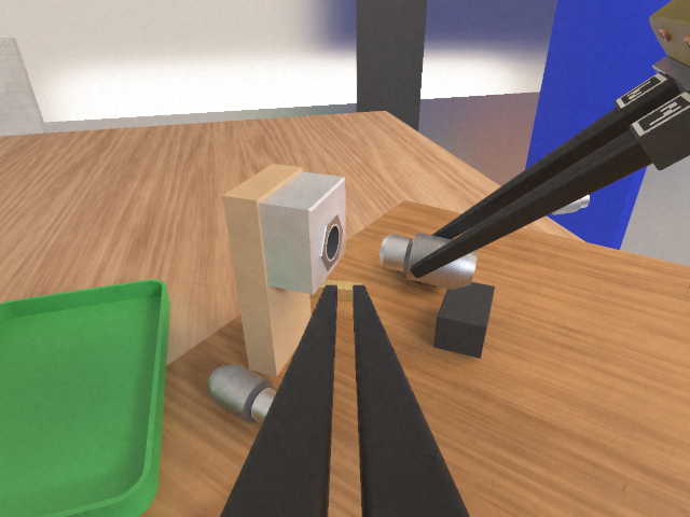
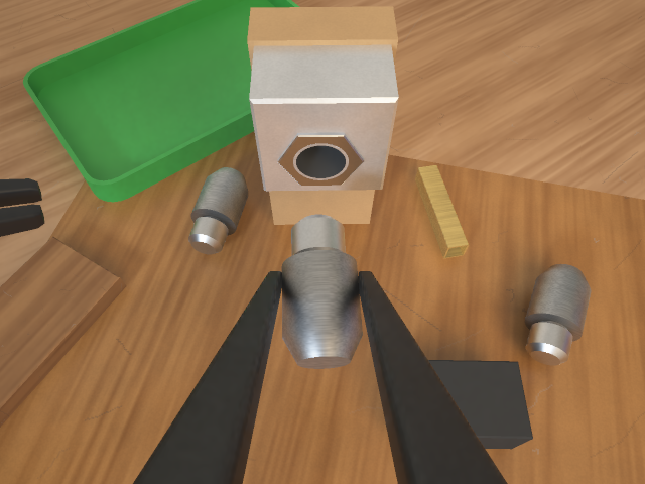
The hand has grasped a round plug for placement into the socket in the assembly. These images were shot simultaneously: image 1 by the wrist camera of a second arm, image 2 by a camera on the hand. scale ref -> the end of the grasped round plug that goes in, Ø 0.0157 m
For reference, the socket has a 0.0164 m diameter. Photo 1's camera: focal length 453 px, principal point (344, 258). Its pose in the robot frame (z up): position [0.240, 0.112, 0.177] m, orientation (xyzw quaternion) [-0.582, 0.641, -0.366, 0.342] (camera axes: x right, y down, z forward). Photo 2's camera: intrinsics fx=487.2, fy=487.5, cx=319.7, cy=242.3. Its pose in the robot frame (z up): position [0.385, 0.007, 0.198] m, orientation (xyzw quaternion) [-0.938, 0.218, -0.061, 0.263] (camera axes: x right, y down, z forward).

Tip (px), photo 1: (382, 249)
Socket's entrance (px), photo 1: (332, 242)
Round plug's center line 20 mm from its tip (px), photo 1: (425, 258)
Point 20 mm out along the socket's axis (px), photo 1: (372, 249)
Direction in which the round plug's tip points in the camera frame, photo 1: [-0.95, -0.22, 0.24]
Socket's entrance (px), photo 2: (320, 162)
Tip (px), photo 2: (317, 223)
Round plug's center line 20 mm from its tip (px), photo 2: (320, 285)
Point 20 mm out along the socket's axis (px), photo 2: (321, 212)
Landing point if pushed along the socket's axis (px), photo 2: (316, 159)
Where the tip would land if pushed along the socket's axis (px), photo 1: (331, 241)
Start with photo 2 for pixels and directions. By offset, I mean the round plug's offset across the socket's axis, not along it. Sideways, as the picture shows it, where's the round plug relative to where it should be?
Too far left
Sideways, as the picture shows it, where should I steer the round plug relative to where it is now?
Further right
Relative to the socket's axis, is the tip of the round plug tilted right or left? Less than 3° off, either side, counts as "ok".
ok
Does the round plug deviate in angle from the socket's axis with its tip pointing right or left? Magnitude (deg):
2° left
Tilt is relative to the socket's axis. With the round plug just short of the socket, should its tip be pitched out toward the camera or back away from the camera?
Back away from the camera
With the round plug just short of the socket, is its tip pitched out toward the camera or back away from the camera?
Out toward the camera
